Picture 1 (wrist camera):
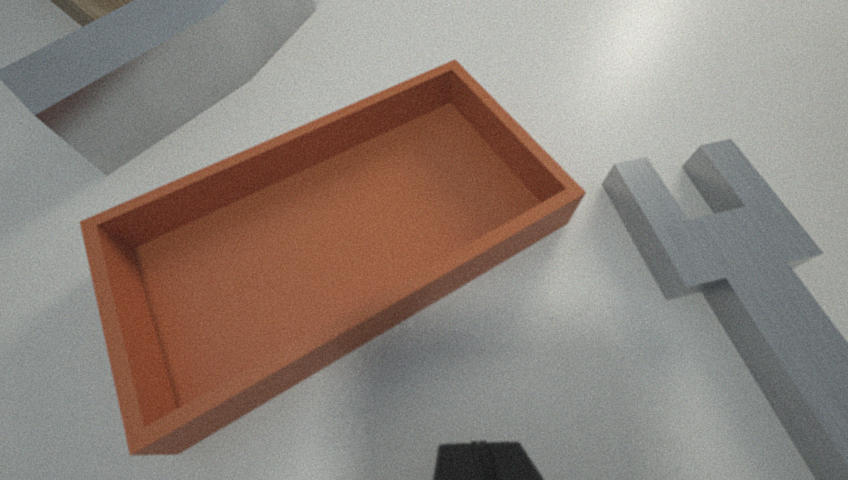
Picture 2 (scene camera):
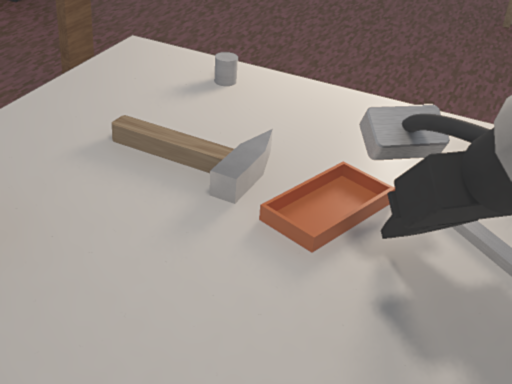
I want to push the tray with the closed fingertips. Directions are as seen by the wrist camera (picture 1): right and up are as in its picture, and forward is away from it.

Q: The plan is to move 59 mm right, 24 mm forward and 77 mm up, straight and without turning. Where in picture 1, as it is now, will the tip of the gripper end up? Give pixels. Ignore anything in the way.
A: (671, 139)

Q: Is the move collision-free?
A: Yes

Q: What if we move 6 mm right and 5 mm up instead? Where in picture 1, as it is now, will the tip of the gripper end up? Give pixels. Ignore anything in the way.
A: (506, 430)

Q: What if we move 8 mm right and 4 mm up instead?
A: (513, 436)

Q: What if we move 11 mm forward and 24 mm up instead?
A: (472, 335)

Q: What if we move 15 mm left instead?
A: (410, 454)
